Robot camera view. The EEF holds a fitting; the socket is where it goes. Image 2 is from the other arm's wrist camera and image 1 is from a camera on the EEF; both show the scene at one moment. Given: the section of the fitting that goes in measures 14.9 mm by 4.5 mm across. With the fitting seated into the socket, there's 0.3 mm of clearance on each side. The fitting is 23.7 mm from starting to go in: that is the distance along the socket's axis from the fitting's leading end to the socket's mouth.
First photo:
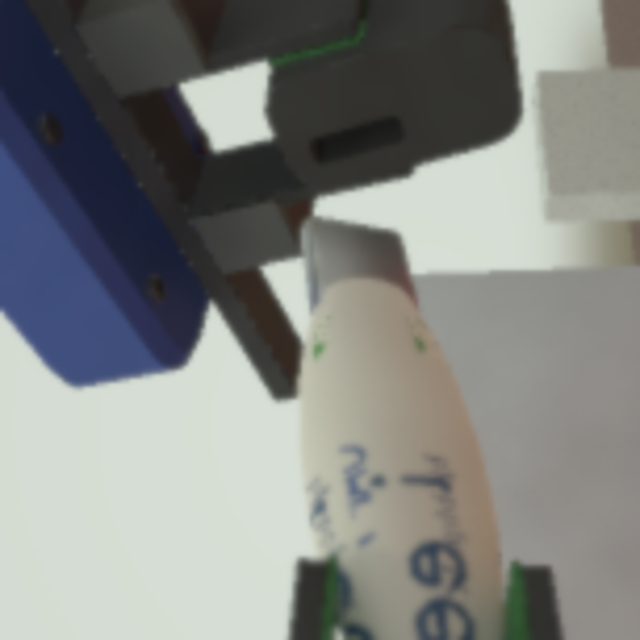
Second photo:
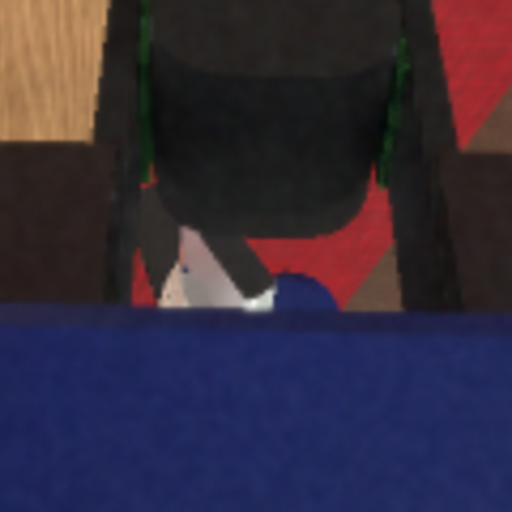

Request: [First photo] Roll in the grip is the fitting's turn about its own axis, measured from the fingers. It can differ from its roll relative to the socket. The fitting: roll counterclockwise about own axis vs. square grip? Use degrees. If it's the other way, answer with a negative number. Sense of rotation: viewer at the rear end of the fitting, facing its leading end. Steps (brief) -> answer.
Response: Across its leading end, its midline runs from (304,226) to (397,243)
Square in the fingers, that would run from (302,237) to (399,232)
So it's rolled about 16° clockwise
Final answer: -16
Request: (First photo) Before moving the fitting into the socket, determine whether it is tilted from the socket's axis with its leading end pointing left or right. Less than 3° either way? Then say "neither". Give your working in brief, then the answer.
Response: Leading end at (351,235)
50 mm back along its center line: (399,496)
If it were straight, that would be at (337,509)
The difference has a component of 60.8 px right
At about 8.72 px/mm, that's 60.8 / 8.72 = 7.0 mm
Its rear end leans asin(7.0 / 50) = 8° that way, so its leading end points left
Final answer: Left
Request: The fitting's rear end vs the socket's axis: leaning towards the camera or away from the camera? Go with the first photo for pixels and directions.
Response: Towards
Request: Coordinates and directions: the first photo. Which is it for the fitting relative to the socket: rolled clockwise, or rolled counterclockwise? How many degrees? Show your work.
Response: Across its leading end, its midline runs from (304,226) to (397,243)
Matched to the socket, that would run from (306,251) to (397,218)
So it's rolled about 37° clockwise
Final answer: Clockwise, 37°
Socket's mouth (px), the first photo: (357,140)
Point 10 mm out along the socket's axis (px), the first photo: (355,178)
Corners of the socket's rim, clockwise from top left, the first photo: (305,140), (398,113), (408,140), (317,166)
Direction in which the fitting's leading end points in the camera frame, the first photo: [-0.14, -0.72, 0.68]
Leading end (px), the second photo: (227,245)
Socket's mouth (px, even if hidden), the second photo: (233,130)
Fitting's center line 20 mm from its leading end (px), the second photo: (222,299)
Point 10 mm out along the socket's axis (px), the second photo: (230,182)
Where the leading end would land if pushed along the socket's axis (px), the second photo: (233,131)
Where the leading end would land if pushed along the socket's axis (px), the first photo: (356,140)
